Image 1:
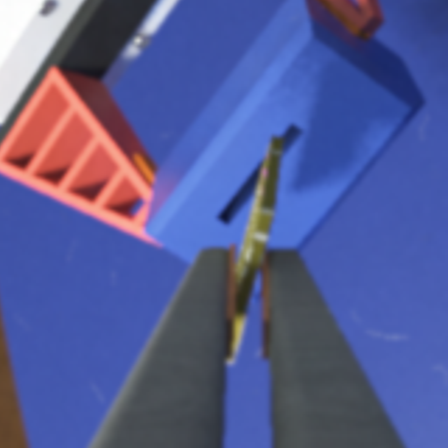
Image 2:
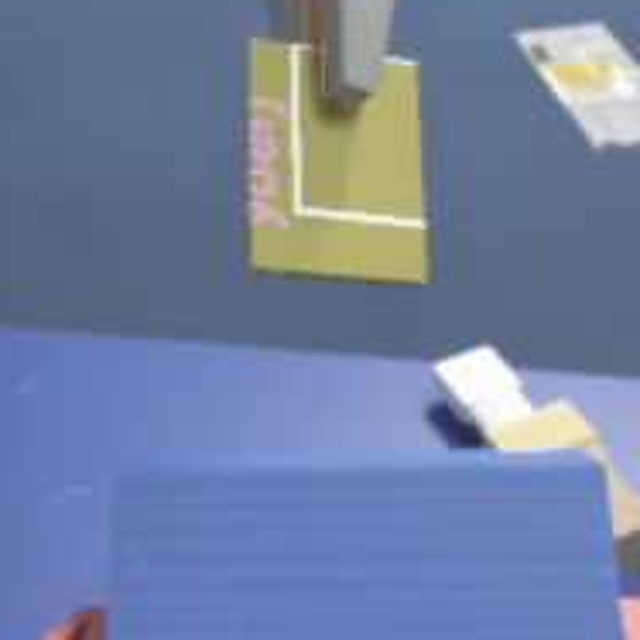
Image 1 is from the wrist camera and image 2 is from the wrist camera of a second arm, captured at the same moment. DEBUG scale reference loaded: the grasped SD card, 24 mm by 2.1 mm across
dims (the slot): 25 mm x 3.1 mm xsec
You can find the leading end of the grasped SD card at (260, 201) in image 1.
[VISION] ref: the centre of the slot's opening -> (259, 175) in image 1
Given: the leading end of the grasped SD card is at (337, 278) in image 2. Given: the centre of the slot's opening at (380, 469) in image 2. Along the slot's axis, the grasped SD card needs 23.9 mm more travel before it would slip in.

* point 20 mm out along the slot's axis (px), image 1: (260, 221)
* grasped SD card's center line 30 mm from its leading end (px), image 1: (247, 283)
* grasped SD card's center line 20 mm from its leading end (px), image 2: (334, 134)
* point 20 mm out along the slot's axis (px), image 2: (374, 315)
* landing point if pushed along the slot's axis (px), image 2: (341, 463)
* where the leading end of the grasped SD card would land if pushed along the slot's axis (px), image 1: (258, 147)
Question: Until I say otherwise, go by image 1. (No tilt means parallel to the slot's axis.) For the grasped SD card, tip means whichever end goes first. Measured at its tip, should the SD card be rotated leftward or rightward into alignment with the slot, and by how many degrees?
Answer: Leftward, 4°
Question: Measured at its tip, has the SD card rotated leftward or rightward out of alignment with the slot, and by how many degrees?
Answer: Rightward, 4°
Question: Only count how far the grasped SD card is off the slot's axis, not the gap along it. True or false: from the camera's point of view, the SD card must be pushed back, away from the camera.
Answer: True
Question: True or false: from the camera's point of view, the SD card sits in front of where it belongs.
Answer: True
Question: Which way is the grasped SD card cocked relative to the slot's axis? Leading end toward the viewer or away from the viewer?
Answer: away
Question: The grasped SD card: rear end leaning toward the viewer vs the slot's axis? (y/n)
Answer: yes
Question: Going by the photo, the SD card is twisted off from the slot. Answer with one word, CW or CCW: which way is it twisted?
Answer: CCW
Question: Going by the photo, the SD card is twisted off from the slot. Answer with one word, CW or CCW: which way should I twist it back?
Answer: CW
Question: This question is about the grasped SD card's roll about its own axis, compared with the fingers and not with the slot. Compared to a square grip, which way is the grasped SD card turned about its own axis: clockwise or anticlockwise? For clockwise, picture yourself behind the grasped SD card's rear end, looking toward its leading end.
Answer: clockwise
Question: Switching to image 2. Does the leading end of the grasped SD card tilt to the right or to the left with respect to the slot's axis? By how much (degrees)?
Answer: 0°
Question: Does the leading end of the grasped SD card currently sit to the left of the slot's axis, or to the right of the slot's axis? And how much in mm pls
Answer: left, 4.6 mm
